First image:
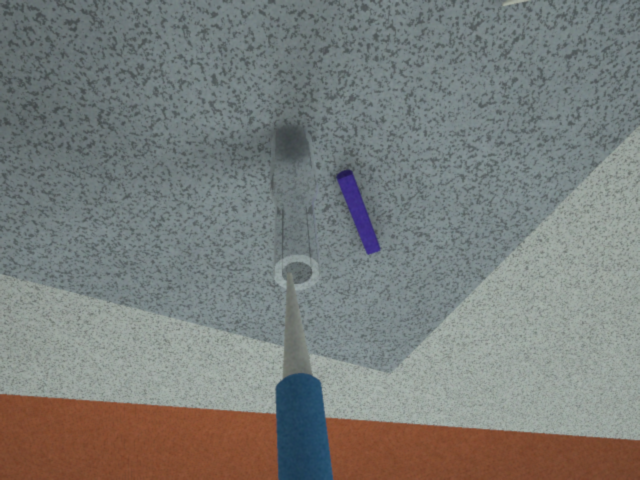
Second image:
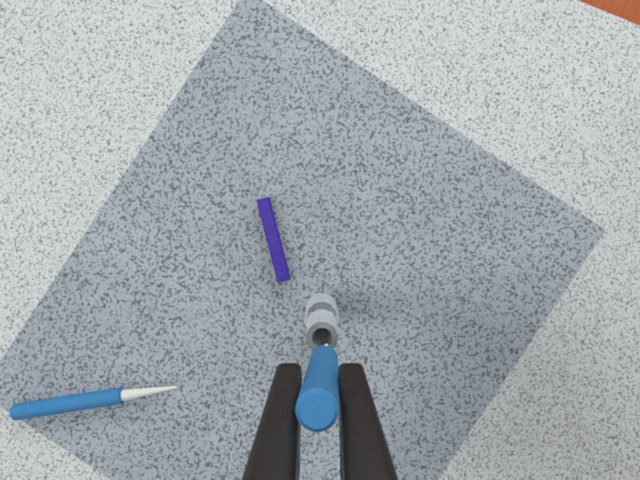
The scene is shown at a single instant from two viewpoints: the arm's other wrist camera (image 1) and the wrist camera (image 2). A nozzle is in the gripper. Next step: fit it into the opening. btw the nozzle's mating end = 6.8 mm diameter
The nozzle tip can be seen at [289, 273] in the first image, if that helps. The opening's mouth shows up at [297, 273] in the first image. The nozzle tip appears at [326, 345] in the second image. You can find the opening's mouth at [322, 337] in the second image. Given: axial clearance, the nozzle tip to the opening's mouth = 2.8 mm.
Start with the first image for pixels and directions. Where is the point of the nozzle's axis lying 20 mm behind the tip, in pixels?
[294, 335]
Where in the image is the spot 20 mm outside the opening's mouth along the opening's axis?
[299, 328]
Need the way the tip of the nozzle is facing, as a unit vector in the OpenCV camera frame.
[-0.12, -0.66, 0.74]
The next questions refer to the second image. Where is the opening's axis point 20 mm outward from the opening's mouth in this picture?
[322, 348]
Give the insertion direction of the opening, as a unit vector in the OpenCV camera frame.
[0.00, -0.01, 1.00]
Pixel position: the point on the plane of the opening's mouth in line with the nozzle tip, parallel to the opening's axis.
[326, 343]
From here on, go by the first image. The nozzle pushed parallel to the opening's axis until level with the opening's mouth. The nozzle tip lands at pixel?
[289, 267]
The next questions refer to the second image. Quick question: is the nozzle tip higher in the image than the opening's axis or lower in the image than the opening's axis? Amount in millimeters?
2.6 mm lower
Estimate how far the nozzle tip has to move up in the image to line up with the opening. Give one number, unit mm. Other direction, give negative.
2.6
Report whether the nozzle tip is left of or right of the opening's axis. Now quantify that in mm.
1.8 mm right
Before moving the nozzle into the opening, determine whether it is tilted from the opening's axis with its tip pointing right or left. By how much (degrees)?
2° right
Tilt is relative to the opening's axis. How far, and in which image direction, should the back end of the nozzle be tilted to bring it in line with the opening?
2° to the right
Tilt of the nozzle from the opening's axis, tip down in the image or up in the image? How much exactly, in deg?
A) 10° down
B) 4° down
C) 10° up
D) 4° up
B
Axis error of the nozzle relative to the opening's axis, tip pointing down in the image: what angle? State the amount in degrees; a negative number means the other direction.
4
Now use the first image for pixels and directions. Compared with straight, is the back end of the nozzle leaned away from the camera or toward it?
Away from the camera
